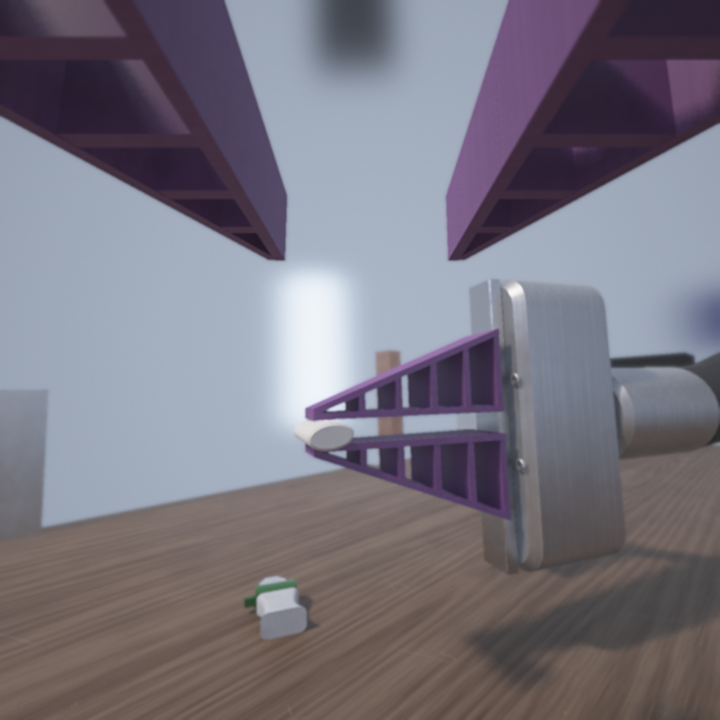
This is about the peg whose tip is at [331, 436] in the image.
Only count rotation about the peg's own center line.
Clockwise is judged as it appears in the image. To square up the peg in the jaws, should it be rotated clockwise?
yes

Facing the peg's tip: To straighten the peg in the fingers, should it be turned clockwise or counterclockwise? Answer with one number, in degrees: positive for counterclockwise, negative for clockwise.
-7.0
